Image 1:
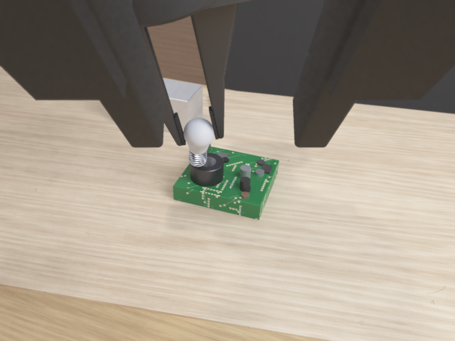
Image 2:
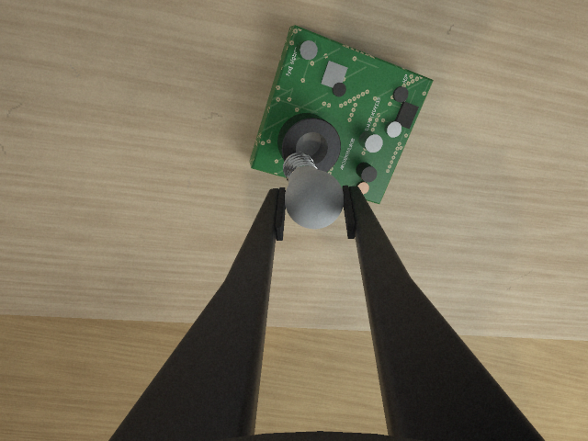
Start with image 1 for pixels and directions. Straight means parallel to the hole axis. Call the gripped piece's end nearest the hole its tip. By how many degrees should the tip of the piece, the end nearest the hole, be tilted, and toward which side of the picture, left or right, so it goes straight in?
2° to the right
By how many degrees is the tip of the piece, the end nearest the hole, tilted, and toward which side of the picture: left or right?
2° to the left
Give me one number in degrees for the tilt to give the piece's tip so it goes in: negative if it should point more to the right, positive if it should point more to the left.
-2°
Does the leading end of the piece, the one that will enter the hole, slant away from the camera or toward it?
away
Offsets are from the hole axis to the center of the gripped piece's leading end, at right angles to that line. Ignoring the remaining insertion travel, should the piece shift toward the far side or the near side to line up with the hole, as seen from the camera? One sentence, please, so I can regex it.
It should shift toward the far side.
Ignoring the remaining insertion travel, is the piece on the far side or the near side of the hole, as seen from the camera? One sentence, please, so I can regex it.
It is on the near side.
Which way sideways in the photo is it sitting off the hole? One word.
left
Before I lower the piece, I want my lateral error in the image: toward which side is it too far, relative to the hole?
The left.
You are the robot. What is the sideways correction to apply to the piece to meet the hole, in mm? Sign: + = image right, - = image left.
+6.3 mm
